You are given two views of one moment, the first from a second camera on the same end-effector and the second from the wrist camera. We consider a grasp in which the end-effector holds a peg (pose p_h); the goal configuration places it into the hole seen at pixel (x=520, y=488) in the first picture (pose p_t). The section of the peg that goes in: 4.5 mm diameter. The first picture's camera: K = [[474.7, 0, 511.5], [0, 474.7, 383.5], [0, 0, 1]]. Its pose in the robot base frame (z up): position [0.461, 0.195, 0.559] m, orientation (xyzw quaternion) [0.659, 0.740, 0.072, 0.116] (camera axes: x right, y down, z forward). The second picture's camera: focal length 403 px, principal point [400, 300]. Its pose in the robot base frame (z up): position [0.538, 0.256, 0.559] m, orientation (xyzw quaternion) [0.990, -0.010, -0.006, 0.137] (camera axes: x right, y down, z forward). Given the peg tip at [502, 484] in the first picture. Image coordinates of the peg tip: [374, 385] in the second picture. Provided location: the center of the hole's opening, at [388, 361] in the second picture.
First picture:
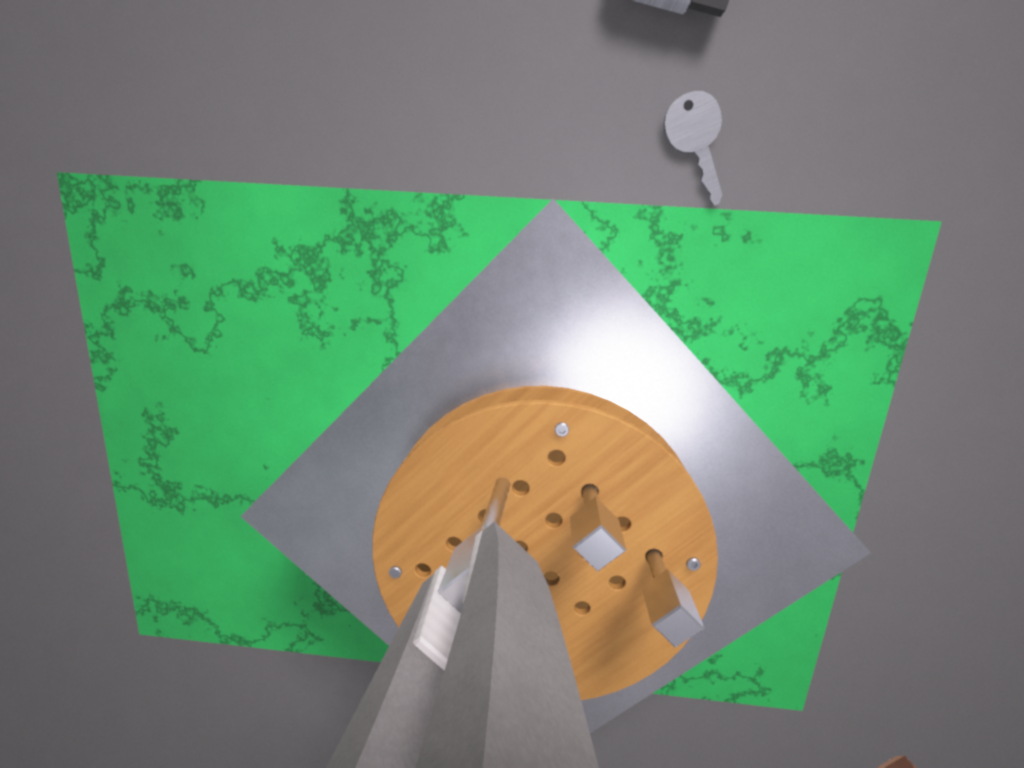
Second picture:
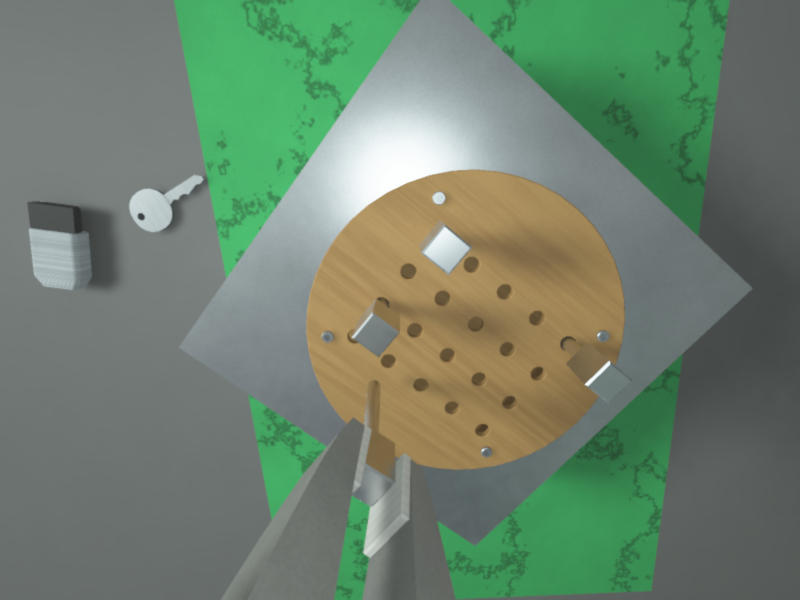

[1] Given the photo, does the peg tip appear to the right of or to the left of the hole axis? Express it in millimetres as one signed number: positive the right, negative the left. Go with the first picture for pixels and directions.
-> -5
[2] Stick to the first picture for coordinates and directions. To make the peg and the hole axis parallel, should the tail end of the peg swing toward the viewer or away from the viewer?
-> Toward
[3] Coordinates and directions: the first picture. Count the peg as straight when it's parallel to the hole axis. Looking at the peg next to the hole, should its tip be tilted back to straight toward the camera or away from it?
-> Its tip should be tilted back away from the camera.
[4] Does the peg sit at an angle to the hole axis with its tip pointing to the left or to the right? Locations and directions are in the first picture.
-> Right
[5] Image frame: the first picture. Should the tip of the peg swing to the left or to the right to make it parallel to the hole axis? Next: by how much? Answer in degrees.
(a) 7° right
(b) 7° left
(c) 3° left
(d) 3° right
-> c
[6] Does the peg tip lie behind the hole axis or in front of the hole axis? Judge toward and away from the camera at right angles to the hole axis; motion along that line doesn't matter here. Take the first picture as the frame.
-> In front
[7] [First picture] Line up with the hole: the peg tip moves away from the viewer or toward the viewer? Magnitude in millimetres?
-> Away, 5 mm
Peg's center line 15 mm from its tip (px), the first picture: [494, 512]
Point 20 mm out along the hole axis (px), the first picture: [516, 523]
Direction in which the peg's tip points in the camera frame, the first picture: [0.13, -0.29, 0.95]
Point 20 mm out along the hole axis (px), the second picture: [386, 388]
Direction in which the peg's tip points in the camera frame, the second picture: [-0.03, -0.32, 0.95]
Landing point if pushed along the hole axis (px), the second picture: [375, 375]
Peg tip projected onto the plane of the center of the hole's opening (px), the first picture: [505, 471]
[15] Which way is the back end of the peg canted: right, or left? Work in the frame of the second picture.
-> It's canted right.
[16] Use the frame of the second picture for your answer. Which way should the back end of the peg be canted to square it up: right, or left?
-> It should be canted left.
